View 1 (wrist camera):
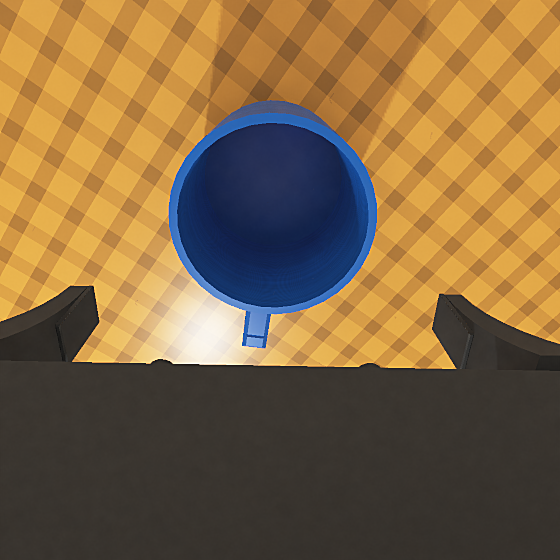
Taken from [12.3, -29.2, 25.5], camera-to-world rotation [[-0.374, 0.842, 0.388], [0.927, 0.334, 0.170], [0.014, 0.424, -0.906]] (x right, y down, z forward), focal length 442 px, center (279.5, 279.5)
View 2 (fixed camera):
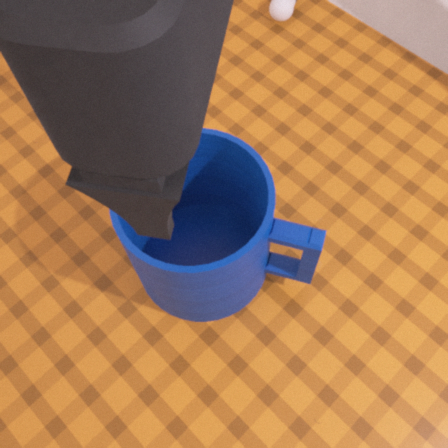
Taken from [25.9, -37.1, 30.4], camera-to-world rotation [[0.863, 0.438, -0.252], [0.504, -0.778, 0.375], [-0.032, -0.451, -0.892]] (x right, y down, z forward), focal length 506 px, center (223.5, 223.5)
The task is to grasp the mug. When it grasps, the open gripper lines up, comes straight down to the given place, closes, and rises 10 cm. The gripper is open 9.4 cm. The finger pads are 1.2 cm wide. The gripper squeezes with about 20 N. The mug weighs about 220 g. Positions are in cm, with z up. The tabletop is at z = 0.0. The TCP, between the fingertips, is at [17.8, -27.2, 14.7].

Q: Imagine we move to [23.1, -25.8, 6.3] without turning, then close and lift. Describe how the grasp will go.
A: It's held firmly, and lifts cleanly.
